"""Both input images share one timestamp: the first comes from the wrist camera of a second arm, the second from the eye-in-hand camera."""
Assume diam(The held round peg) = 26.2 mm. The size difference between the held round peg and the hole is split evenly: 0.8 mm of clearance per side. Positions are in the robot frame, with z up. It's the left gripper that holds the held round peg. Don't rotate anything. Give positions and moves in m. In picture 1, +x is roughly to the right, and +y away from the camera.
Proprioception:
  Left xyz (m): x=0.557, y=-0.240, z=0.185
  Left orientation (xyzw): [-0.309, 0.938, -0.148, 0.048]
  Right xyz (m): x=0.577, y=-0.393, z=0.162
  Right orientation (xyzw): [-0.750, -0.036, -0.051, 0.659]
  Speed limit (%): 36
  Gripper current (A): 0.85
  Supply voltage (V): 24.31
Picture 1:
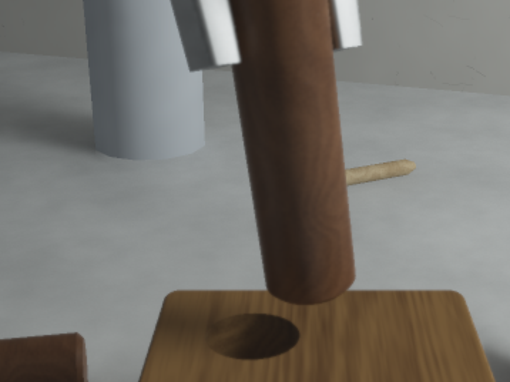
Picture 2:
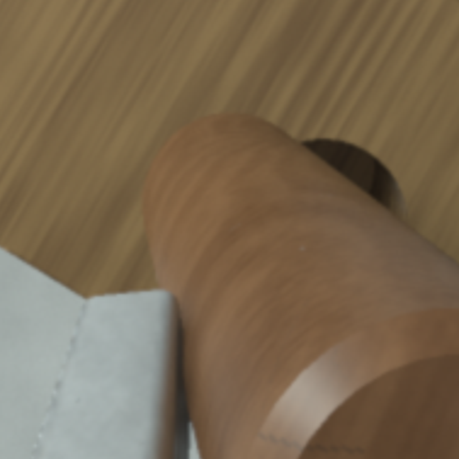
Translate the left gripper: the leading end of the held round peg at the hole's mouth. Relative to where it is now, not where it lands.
x=-0.017, y=-0.001, z=-0.016
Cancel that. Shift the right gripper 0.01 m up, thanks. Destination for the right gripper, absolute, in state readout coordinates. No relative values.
x=0.577, y=-0.393, z=0.172
